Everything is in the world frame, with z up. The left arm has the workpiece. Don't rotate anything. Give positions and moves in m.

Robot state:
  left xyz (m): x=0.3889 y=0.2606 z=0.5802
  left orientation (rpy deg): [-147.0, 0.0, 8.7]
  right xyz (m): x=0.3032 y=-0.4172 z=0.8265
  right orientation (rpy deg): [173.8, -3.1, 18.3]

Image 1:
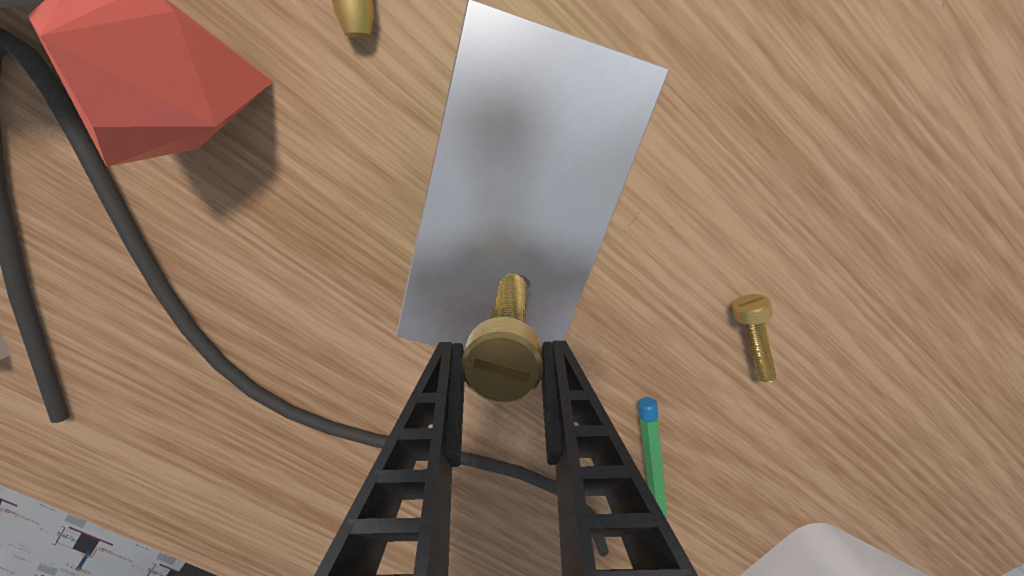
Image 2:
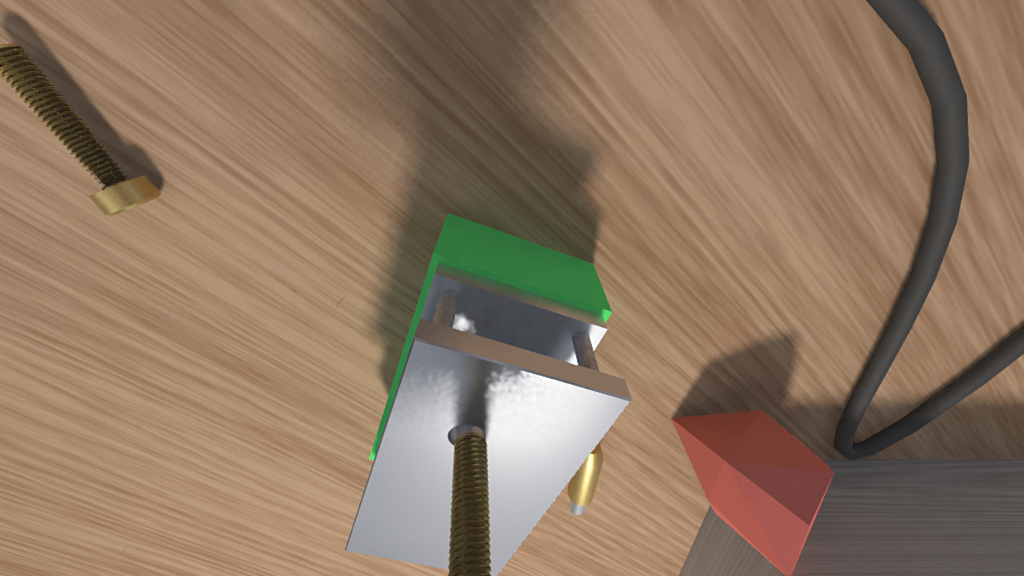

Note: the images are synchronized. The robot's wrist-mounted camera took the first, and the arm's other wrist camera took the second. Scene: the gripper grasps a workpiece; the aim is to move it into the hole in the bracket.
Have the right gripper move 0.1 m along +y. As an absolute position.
x=0.3032 y=-0.3172 z=0.8265

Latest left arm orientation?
[-147.0, 0.0, 8.7]
